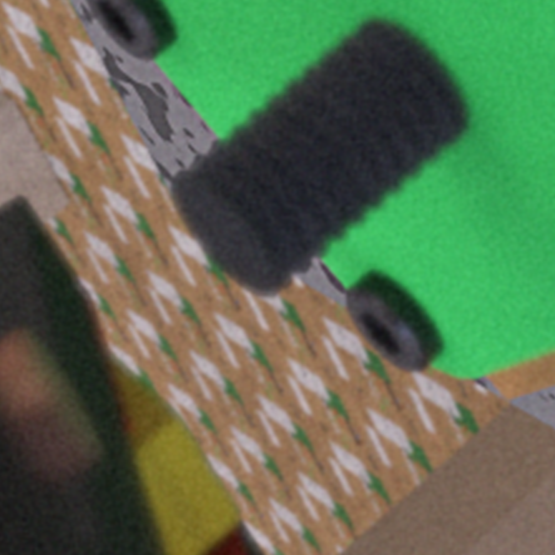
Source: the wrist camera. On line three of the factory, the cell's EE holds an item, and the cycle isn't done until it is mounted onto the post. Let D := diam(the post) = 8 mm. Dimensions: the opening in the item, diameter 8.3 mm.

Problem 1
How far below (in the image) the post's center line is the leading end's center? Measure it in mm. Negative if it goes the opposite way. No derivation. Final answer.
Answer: 5.1
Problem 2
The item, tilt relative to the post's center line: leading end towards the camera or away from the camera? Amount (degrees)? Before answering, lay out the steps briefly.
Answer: If it were straight, the item would be seen about 77° from end-on
It's seen about 77° from end-on
Its rear end leans 77 - 77 = 0°
Final answer: 0 degrees
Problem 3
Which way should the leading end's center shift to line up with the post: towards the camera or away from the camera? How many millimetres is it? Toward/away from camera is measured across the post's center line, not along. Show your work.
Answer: Leading end at [151, 428], post at [221, 239]
Gap along the axis ≈ 6.0 mm
Pushed straight on, it lands at [232, 358]
Its miss has a component of 69.6 px away from the camera
Scale that way ≈ 5.32 px/mm
Offset = 69.6 / 5.32 = 13.1 mm
Final answer: 13.1 mm towards
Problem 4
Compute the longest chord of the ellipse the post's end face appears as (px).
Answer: 154
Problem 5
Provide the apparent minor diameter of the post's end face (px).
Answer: 45
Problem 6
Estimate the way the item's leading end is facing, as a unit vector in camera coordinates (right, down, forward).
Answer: [0.76, -0.62, 0.20]
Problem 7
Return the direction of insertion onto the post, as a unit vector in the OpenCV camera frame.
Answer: [0.76, -0.62, 0.20]
